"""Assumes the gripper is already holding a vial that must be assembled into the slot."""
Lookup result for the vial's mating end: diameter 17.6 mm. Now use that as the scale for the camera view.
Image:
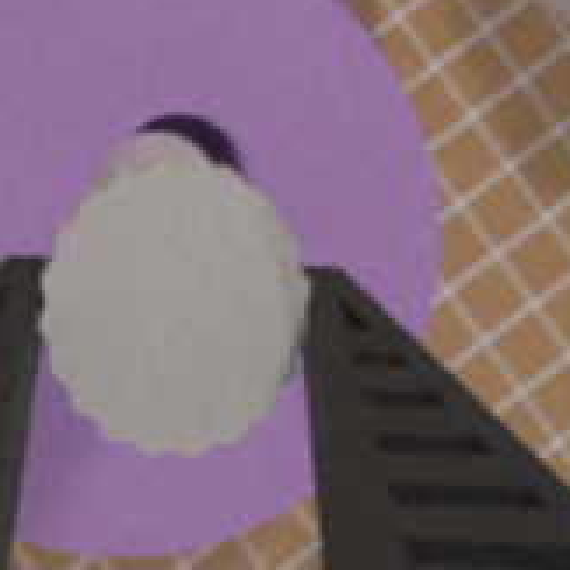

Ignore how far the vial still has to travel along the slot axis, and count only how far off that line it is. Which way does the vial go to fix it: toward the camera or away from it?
Away from the camera, 4 mm.
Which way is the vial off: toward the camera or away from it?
Toward the camera, 4 mm.
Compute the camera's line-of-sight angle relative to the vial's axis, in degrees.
7 degrees
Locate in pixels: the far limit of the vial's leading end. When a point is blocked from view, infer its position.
[156, 267]
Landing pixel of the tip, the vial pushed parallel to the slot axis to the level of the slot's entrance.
[155, 150]
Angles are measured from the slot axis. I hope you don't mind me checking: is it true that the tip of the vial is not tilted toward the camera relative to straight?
Yes
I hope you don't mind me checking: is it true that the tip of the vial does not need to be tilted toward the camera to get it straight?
No
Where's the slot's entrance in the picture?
[178, 179]
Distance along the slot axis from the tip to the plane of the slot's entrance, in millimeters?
21 mm
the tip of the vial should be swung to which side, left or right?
right
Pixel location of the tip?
[155, 202]
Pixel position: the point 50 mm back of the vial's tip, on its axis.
[169, 272]
